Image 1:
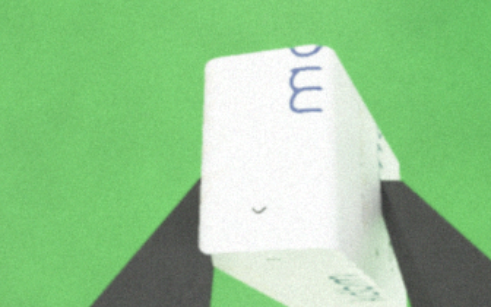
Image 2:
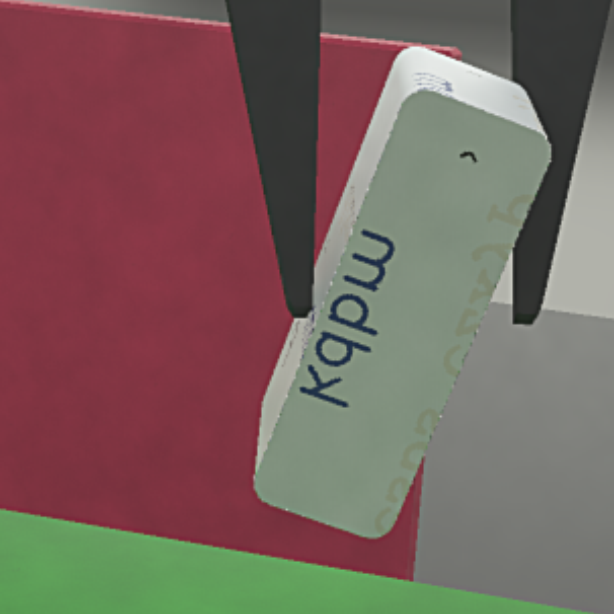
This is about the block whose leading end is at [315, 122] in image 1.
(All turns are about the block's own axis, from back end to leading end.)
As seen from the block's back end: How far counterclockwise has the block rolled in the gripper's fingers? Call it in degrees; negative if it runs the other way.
+19
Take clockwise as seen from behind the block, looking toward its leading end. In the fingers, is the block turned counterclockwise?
Yes
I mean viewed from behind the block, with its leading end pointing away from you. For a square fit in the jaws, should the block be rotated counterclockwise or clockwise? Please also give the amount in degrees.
Clockwise, 19 degrees
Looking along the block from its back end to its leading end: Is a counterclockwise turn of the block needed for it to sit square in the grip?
No
